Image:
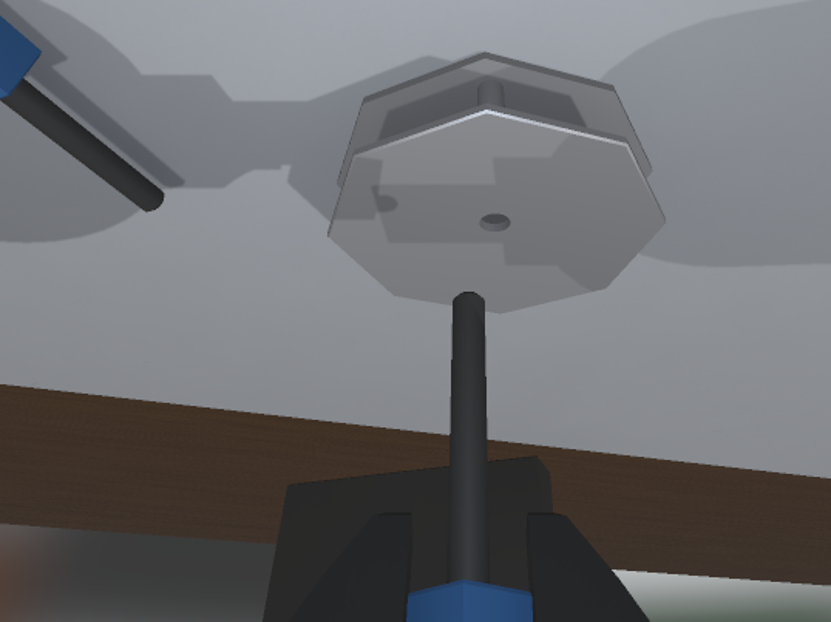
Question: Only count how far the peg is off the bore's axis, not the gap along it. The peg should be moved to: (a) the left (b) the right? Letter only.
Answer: b
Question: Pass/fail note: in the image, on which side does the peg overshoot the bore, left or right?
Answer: Left
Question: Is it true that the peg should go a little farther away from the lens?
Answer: Yes
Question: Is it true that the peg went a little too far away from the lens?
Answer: No
